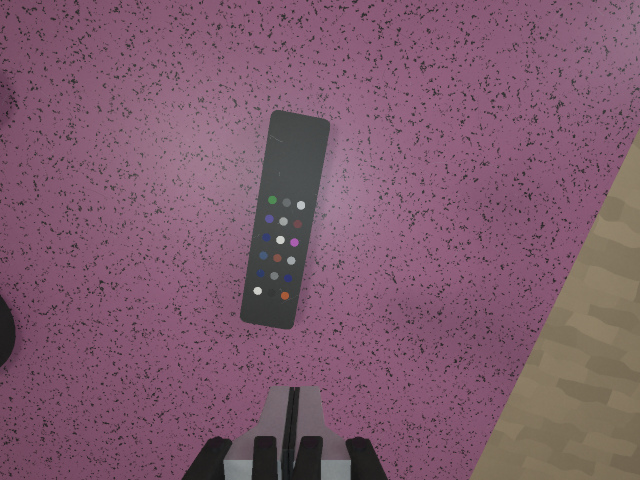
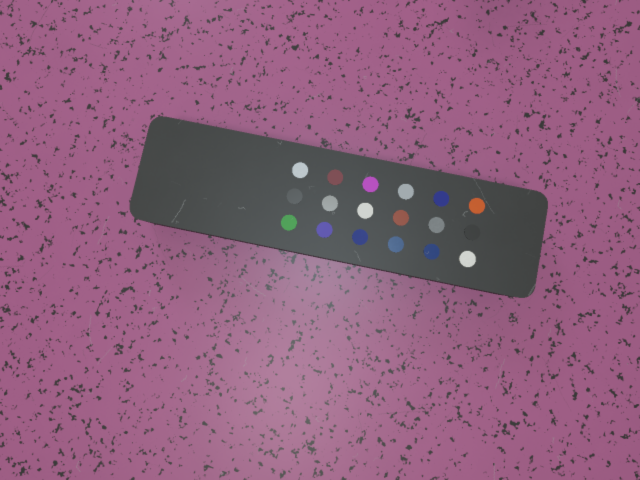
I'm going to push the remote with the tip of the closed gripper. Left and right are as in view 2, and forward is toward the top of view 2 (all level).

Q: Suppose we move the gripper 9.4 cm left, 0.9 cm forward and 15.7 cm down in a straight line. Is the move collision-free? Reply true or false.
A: true
